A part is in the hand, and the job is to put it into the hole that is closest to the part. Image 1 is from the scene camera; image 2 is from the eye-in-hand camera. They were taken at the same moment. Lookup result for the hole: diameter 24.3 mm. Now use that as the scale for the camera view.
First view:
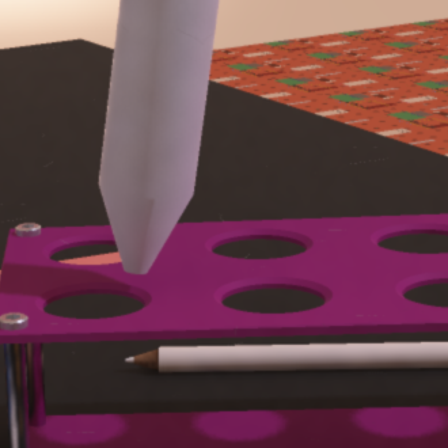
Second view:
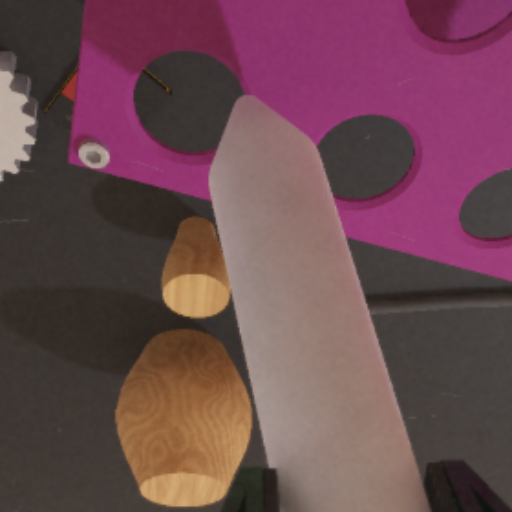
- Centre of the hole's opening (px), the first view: (93, 300)
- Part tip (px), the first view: (135, 271)
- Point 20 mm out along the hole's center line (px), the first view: (90, 218)
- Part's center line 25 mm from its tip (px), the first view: (148, 168)
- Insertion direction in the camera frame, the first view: [0.06, 0.93, 0.36]
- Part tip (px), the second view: (247, 107)
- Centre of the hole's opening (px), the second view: (190, 111)
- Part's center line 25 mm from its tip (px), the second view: (269, 195)
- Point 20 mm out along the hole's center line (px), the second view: (189, 180)
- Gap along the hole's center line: 4.4 mm
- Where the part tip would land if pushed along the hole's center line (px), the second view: (246, 93)
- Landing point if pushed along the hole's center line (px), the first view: (136, 288)
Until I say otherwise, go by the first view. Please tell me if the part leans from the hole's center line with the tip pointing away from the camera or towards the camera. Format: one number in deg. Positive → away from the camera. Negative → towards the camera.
-3.7
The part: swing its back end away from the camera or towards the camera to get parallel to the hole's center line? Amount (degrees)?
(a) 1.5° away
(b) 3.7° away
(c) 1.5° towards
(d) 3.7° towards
d
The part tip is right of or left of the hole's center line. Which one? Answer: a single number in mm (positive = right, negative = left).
10.2
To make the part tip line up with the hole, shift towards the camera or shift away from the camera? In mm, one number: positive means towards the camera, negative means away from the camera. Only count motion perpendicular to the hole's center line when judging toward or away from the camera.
7.8
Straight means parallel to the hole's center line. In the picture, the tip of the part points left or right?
left
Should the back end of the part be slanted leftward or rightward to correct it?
It should be slanted leftward.
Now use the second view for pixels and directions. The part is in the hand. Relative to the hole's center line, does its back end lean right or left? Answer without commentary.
Right
